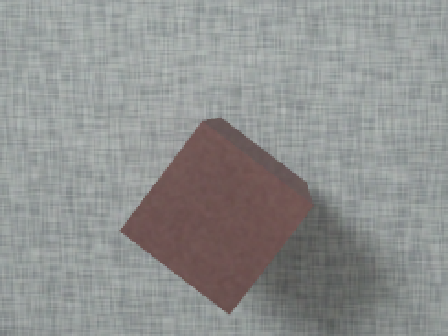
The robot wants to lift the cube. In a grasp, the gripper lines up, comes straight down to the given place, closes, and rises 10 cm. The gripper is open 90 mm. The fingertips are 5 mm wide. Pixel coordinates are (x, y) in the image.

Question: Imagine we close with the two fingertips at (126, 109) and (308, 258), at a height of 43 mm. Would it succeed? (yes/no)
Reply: yes
